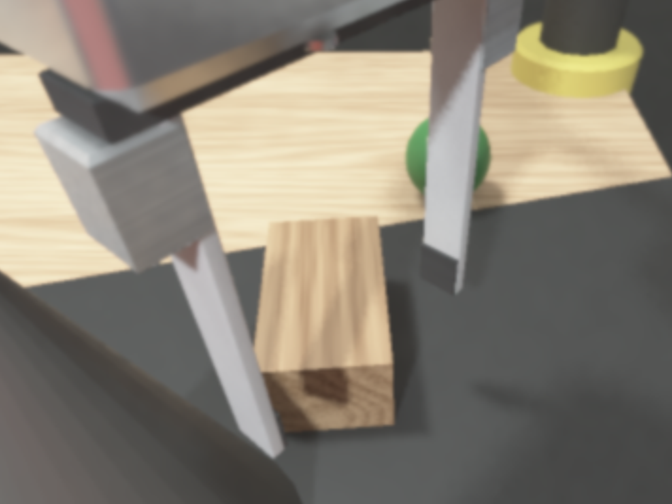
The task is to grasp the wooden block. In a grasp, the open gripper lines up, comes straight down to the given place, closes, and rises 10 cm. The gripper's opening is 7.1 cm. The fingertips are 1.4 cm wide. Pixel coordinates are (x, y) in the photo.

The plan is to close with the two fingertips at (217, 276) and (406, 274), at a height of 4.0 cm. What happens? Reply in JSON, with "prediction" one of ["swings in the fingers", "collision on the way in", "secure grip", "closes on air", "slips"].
{"prediction": "closes on air"}
